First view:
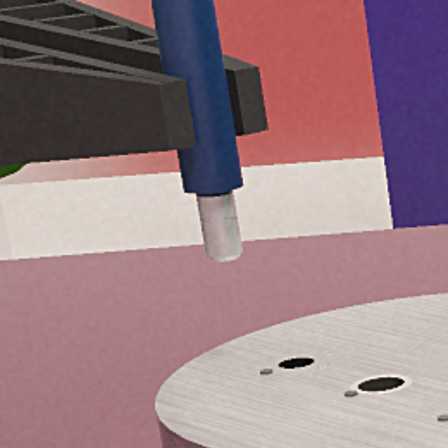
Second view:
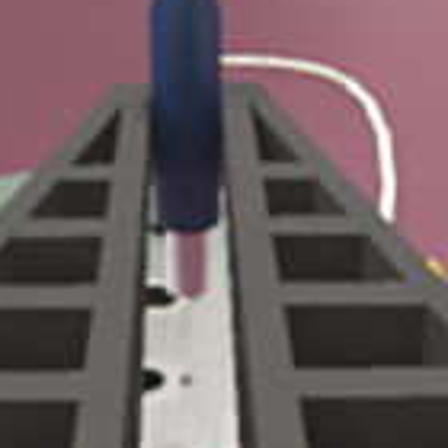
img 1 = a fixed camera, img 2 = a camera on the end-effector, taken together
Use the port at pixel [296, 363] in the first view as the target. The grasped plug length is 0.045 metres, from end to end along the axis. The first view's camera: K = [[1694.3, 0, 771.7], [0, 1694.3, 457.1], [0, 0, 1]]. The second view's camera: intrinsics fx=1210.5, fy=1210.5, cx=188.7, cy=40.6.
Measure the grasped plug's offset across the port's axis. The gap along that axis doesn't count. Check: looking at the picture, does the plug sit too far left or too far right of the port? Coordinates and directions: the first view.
Too far left
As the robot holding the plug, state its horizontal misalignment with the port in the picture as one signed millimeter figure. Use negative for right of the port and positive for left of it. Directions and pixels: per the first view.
+8.0 mm
